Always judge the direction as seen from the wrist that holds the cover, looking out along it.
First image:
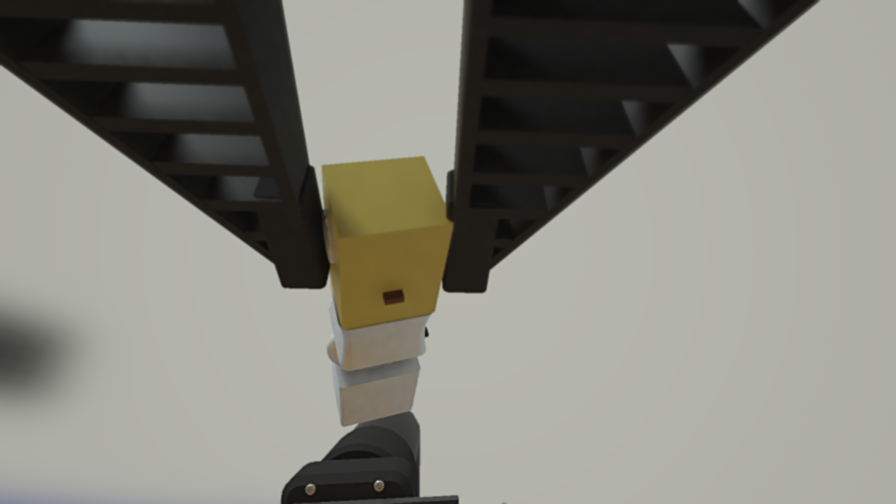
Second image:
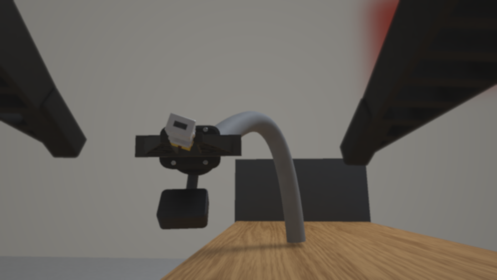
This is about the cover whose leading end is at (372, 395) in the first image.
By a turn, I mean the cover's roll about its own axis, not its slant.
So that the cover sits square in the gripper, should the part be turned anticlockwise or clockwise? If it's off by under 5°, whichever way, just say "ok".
clockwise
